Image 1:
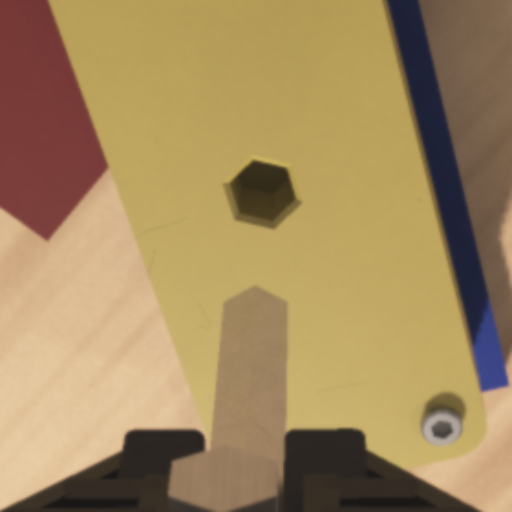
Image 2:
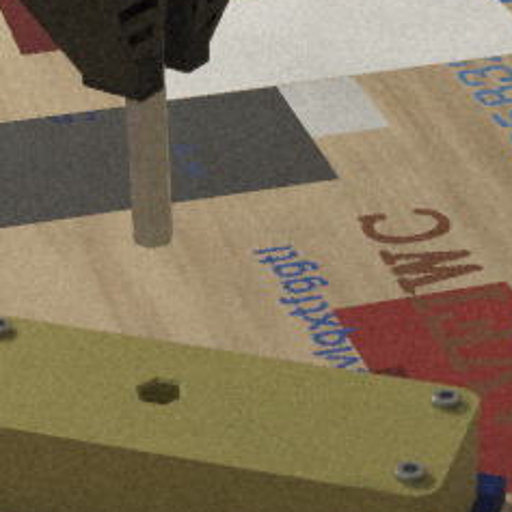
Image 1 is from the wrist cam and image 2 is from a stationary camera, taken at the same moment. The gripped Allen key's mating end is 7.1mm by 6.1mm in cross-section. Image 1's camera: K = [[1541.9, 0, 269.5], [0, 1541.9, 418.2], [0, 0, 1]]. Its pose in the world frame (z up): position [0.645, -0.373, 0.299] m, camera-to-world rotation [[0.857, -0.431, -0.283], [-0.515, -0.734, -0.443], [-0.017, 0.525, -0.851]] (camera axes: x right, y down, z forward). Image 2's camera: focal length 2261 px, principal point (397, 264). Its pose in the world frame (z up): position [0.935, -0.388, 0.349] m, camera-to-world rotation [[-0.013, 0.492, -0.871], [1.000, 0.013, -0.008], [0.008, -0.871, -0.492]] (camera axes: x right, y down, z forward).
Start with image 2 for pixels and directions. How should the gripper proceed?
Turn the gripped Allen key 15° counterclockwise, as seen from its back end. Then push it straight in.
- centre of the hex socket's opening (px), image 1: (262, 192)
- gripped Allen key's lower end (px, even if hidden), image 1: (256, 315)
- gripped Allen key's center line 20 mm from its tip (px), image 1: (250, 425)
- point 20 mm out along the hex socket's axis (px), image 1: (258, 271)
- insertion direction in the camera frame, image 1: [0.02, -0.52, 0.85]
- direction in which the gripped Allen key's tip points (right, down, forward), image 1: [0.02, -0.52, 0.85]
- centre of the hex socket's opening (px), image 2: (160, 390)
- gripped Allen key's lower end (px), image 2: (153, 240)
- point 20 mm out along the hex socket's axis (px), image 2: (155, 290)
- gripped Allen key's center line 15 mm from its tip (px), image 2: (149, 159)
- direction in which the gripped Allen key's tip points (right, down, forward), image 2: [-0.01, 0.87, 0.49]
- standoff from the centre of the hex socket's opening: 30 mm
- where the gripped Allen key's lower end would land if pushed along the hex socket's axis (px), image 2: (161, 390)
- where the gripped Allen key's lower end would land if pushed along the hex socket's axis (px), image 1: (262, 192)
